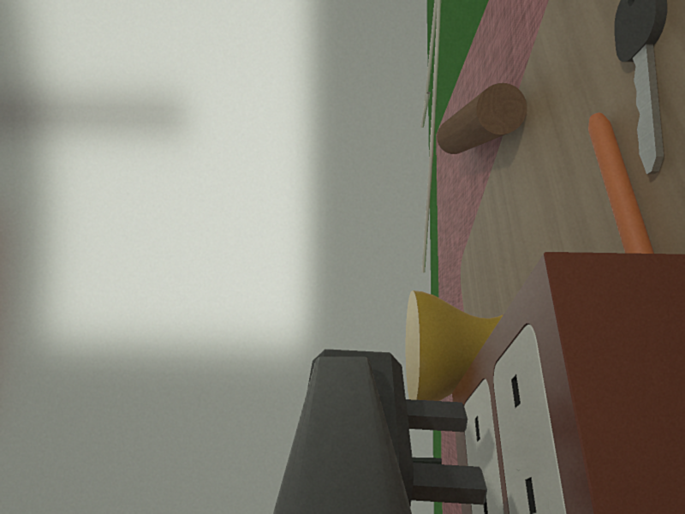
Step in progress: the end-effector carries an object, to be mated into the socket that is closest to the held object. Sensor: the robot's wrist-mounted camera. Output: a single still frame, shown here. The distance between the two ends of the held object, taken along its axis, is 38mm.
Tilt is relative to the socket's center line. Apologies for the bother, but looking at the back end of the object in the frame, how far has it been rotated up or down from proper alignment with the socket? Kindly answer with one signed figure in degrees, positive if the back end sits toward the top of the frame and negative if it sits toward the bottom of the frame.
+2°

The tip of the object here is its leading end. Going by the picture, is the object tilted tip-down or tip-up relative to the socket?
tip-down

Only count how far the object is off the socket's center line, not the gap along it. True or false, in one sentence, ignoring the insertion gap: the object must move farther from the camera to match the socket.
False, it must not move farther from the camera.

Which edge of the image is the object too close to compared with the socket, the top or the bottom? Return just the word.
bottom

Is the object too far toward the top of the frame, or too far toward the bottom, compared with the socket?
Too far toward the bottom
